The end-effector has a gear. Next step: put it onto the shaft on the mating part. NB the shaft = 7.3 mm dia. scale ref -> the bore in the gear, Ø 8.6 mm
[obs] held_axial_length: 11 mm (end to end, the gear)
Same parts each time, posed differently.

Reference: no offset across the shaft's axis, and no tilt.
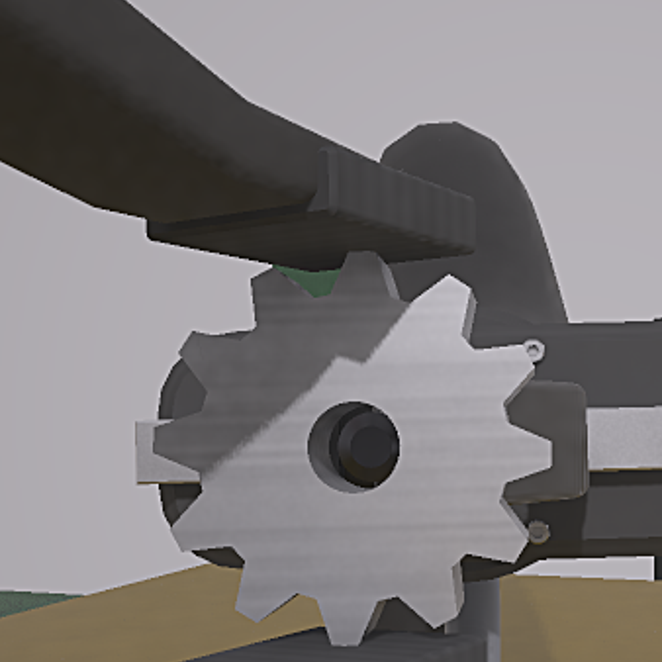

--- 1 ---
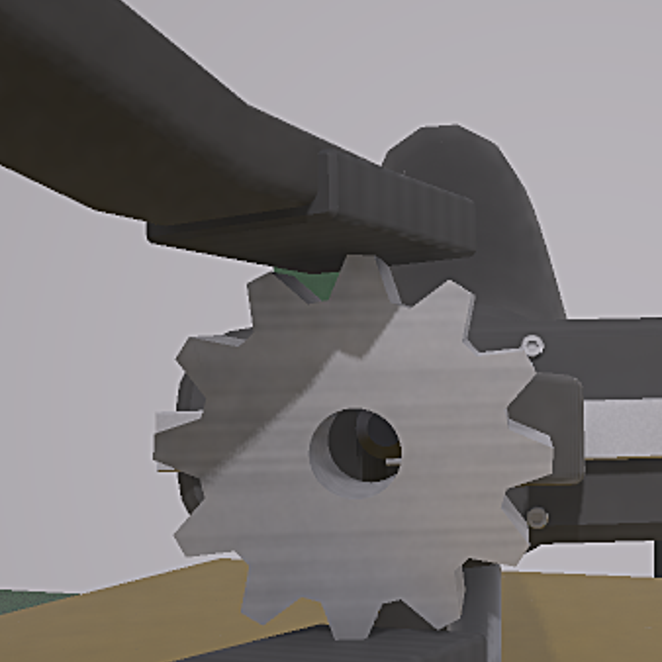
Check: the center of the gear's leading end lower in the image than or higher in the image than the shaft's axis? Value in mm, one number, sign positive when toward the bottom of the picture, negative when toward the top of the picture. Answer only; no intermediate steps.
2
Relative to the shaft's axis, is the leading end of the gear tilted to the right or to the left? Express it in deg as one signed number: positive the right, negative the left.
-1
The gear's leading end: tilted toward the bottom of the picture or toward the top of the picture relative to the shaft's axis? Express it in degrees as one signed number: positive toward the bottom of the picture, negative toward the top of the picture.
-7
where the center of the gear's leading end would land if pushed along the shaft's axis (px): (386, 441)
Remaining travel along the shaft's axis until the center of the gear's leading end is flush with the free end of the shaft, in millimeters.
Can't tell exactly when looking along the axis: about 5 to 19 mm. A side view would help.

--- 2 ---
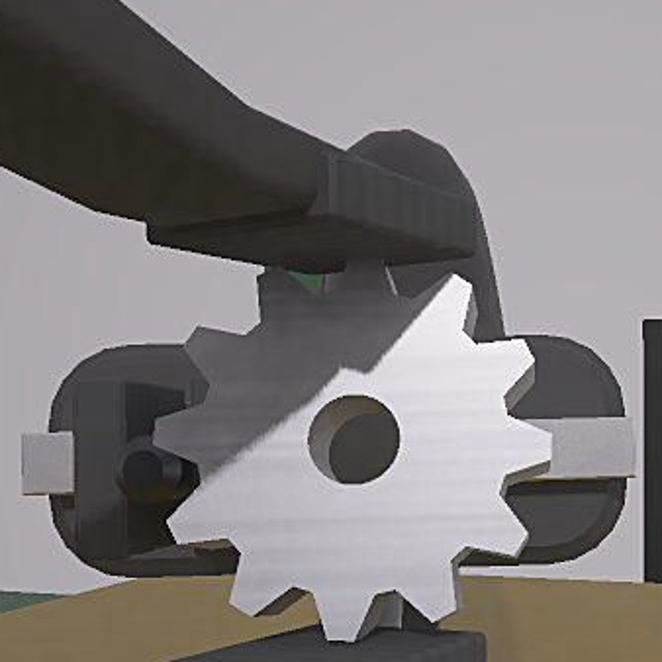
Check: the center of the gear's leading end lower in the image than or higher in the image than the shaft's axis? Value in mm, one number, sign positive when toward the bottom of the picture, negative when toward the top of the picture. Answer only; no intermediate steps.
-2
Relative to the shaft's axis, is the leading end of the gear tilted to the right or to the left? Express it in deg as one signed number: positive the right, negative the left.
0
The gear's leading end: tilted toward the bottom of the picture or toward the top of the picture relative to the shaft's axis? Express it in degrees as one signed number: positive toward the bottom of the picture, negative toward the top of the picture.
8
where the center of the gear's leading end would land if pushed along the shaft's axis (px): (379, 453)
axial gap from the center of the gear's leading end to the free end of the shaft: 7 mm

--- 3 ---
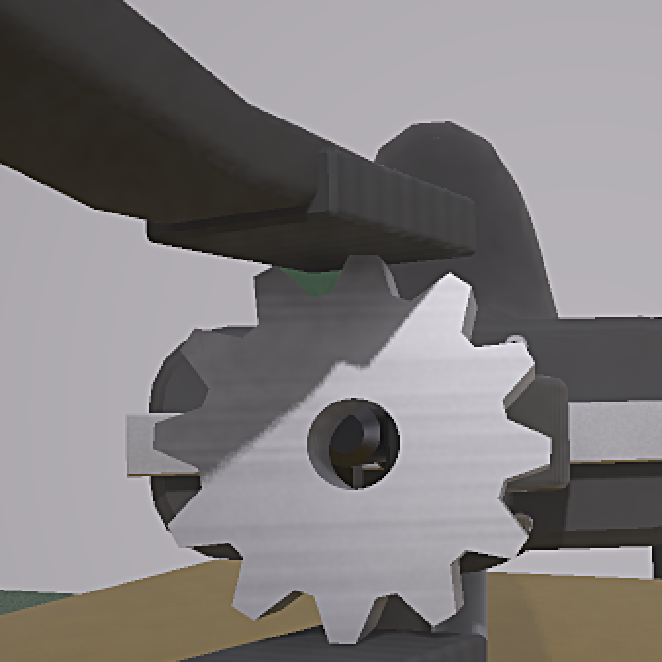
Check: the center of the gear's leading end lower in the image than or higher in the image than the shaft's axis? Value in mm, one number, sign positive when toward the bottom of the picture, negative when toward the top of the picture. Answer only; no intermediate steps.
2
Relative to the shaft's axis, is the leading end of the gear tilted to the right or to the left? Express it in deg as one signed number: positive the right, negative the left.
0
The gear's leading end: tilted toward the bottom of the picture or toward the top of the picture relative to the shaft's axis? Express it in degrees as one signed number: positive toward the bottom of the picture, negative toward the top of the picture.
4
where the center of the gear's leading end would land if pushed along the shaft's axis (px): (377, 449)
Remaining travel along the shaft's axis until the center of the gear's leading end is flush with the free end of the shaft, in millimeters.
Can't tell exactly when looking along the axis: about 0 to 11 mm. A side view would help.

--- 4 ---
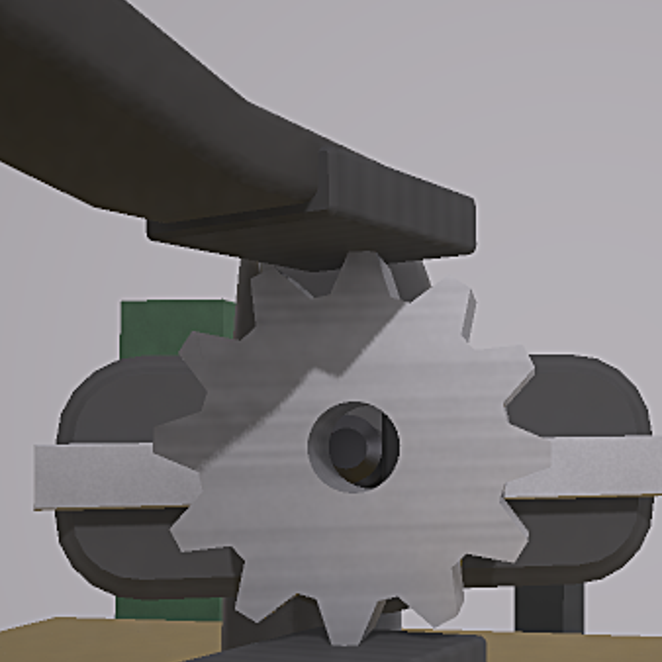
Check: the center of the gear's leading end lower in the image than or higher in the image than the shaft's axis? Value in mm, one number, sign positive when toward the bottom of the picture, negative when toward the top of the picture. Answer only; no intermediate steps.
0
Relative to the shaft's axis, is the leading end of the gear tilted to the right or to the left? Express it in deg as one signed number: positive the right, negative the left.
7
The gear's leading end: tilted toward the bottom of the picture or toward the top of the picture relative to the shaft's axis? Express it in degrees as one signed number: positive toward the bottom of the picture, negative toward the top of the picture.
-3
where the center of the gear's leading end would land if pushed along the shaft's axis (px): (371, 448)
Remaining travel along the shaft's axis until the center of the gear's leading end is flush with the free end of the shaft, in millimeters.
Can't tell exactly when looking along the axis: about 0 to 9 mm. A side view would help.

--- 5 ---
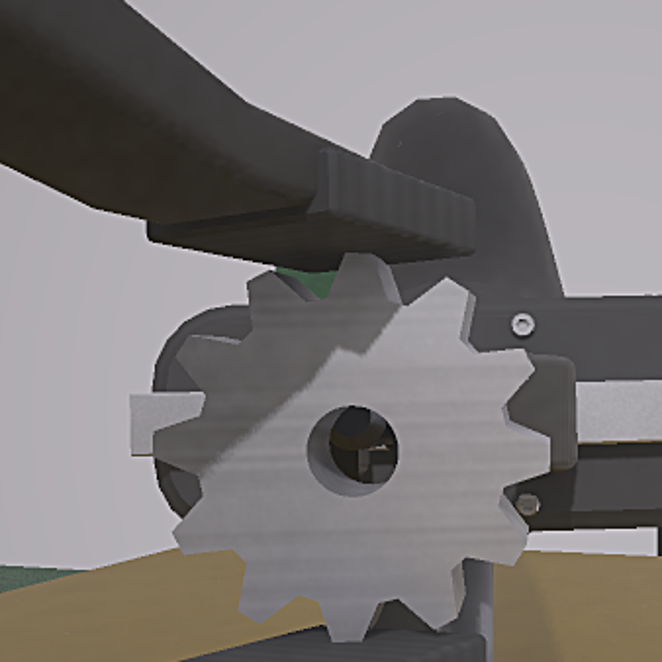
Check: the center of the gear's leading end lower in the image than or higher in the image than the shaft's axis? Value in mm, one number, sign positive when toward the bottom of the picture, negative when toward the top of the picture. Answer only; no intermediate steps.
3
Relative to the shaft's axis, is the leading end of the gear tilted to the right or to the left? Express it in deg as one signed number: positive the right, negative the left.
1
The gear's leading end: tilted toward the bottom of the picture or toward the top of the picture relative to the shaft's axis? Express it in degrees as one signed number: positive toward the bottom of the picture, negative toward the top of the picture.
-3
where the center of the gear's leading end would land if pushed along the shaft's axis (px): (374, 442)
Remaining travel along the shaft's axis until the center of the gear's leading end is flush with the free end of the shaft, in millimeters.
Can't tell exactly when looking along the axis: about 0 to 8 mm. A side view would help.

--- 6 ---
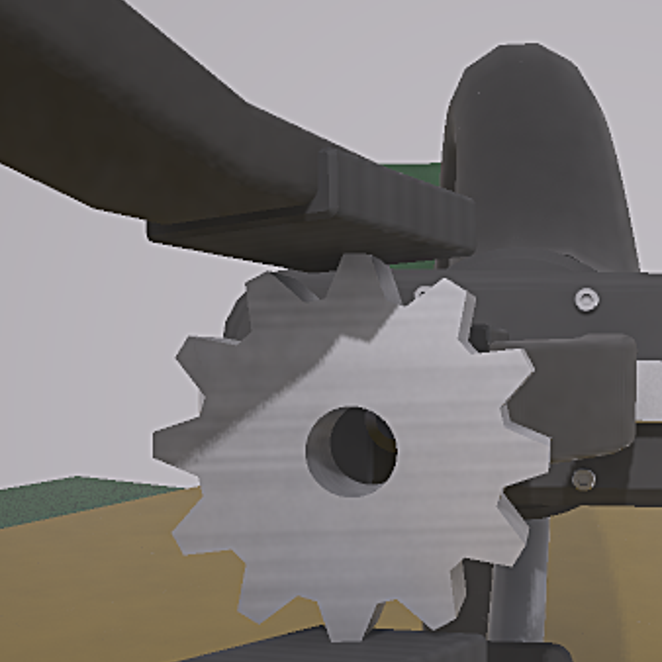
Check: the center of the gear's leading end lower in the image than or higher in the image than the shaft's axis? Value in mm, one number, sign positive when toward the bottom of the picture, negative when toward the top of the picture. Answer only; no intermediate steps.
2
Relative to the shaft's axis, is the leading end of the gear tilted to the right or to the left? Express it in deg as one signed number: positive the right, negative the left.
-2
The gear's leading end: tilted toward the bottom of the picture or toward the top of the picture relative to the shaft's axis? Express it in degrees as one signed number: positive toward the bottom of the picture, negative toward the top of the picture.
0
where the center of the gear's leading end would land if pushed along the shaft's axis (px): (379, 440)
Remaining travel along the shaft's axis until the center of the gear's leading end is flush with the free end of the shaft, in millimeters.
Can't tell exactly when looking along the axis: about 0 to 9 mm. A side view would help.

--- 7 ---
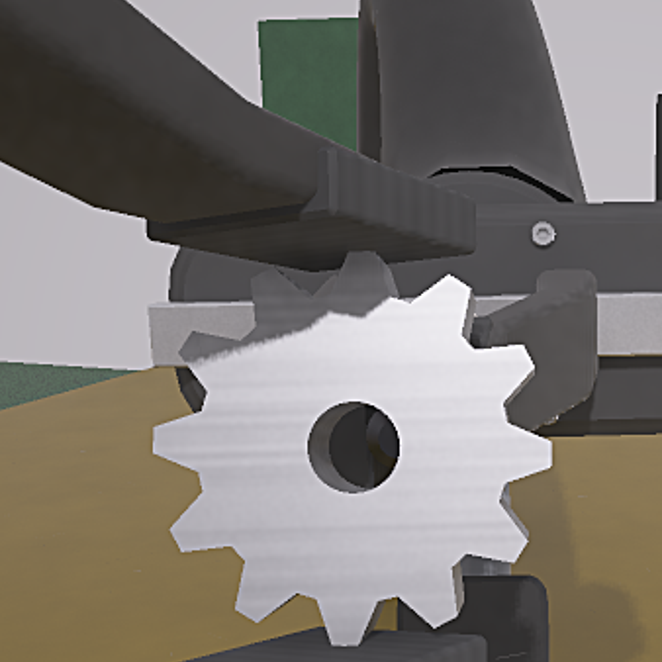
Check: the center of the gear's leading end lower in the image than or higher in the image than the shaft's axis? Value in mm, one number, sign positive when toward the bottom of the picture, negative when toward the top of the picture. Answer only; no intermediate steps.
0
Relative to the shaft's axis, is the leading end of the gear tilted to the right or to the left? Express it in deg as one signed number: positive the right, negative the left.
0
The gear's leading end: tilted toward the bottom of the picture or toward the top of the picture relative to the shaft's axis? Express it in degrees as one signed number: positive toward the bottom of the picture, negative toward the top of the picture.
12
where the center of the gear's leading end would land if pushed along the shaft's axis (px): (376, 439)
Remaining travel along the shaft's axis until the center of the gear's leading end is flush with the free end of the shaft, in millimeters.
Can't tell exactly when looking along the axis: about 0 to 10 mm. A side view would help.
